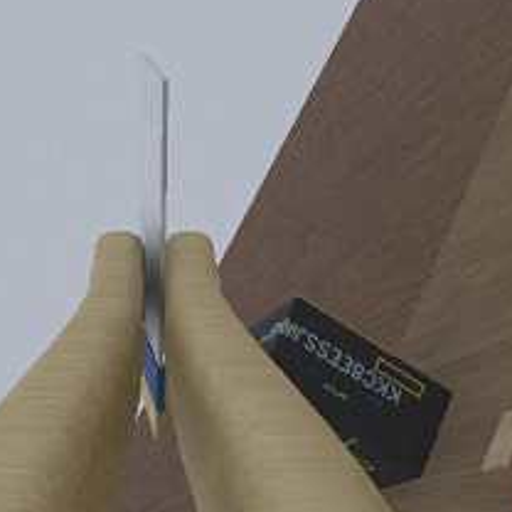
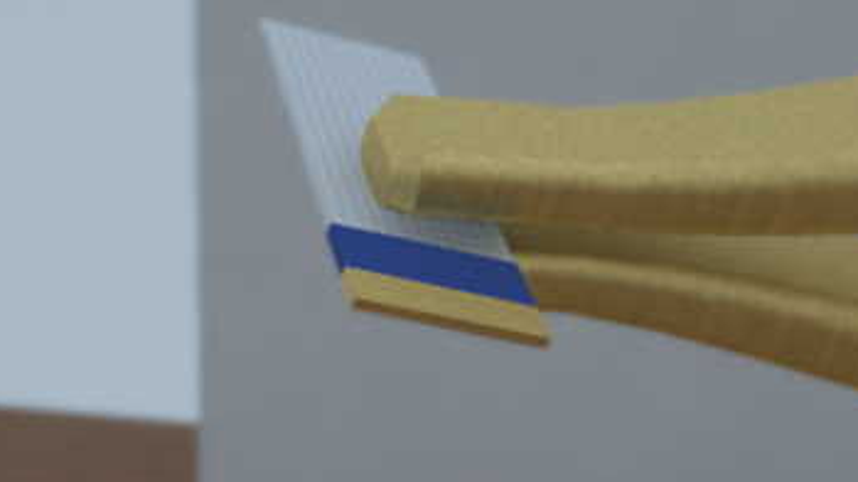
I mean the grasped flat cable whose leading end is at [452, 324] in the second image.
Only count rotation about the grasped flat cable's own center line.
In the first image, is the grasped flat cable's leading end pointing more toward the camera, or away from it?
away

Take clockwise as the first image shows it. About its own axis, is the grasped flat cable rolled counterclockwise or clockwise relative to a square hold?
counterclockwise

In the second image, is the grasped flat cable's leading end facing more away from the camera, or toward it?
toward

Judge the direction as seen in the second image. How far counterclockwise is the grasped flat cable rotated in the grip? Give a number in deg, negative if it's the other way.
-9

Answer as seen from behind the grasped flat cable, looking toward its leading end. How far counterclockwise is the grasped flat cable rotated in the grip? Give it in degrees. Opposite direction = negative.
9

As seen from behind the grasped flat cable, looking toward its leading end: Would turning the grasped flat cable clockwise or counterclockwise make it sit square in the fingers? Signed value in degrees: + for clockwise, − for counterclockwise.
9
